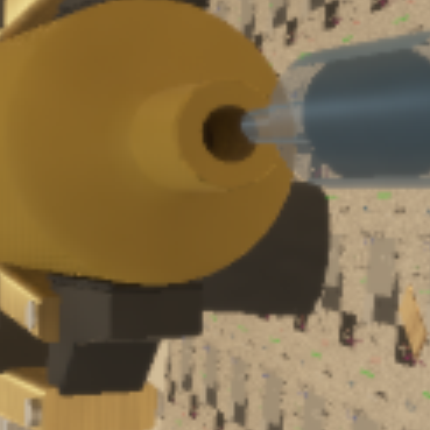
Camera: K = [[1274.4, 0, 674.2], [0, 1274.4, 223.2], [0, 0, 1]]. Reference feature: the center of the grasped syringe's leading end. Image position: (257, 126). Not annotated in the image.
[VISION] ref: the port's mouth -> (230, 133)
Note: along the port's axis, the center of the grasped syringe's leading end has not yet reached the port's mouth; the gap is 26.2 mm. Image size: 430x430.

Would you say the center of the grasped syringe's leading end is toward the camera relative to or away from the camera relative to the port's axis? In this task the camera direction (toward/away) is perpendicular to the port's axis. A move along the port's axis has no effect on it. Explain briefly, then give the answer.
Leading end at (257, 126), port at (230, 133)
Gap along the axis ≈ 26.2 mm
Pushed straight in, it lands at (170, 136)
Its miss has a component of 59.7 px toward the camera
Scale that way ≈ 8.16 px/mm
Offset = 59.7 / 8.16 = 7.3 mm
So: toward

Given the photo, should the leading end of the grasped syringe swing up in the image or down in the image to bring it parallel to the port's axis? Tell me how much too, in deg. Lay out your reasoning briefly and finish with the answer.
Leading end at (257, 126)
30 mm back along its center line: (396, 113)
If it were straight, that would be at (396, 110)
The difference has a component of 3.8 px down in the image
At about 11.61 px/mm, that's 3.8 / 11.61 = 0.3 mm
Its back end leans asin(0.3 / 30) = 1° that way, so its leading end points up in the image
So: down, 1 deg
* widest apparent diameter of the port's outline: 59 px
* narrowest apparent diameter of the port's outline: 56 px
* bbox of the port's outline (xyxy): [202, 104, 258, 162]
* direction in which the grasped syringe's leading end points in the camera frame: [-0.65, -0.02, 0.76]
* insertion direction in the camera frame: [-0.65, -0.01, 0.76]
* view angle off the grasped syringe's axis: 23 deg
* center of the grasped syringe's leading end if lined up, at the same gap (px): (323, 123)
